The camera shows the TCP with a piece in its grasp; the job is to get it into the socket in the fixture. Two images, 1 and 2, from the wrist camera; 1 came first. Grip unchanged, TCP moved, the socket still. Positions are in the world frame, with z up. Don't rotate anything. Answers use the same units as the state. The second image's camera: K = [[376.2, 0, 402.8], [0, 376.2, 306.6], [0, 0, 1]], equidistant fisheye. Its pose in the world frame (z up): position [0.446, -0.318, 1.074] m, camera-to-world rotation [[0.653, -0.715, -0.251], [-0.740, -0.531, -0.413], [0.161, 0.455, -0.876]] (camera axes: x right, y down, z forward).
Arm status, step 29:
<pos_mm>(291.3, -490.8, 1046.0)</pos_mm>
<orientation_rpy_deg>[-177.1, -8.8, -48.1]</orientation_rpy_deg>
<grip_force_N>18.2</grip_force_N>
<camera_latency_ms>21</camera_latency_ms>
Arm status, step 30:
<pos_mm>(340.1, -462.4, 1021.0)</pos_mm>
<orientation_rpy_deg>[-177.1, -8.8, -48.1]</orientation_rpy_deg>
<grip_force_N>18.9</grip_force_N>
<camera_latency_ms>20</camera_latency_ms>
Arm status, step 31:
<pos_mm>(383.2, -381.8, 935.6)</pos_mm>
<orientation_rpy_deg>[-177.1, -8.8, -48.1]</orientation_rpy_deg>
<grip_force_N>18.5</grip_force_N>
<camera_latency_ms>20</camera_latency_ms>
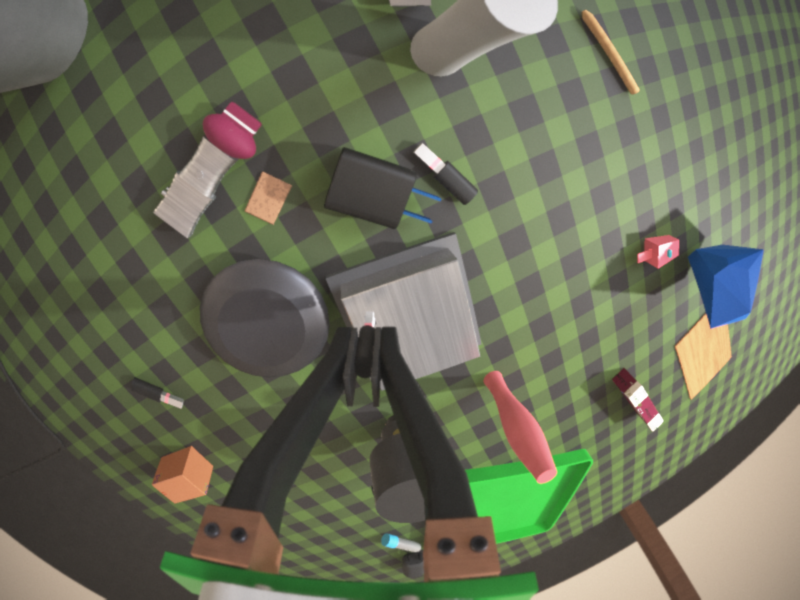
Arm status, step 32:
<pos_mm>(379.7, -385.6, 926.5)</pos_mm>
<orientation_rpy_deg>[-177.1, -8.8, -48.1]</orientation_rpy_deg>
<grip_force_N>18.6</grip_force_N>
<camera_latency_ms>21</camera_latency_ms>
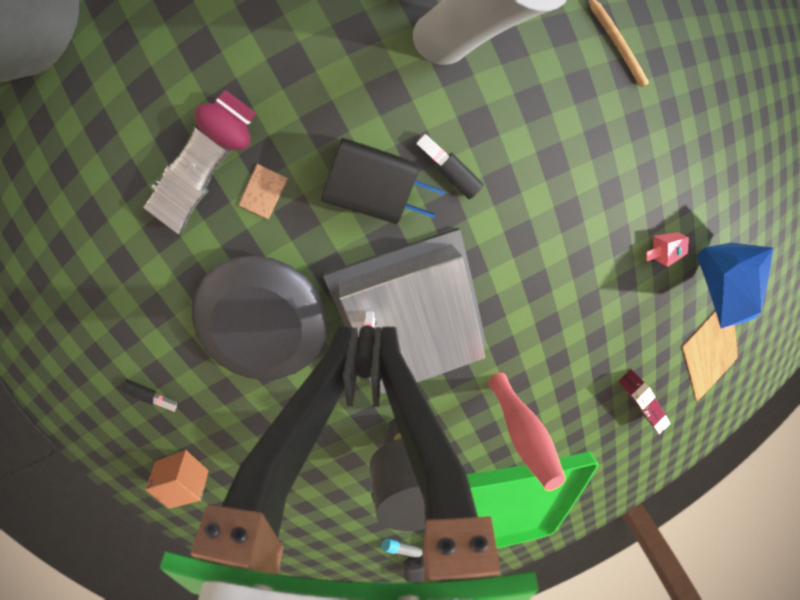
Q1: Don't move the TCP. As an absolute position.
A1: (379.7, -385.6, 926.5)
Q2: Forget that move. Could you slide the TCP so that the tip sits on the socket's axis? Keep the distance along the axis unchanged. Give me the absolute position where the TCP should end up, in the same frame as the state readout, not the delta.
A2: (377.9, -387.2, 926.5)
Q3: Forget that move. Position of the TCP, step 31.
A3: (383.2, -381.8, 935.6)
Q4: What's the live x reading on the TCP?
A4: 379.7
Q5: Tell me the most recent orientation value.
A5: [-177.1, -8.8, -48.1]
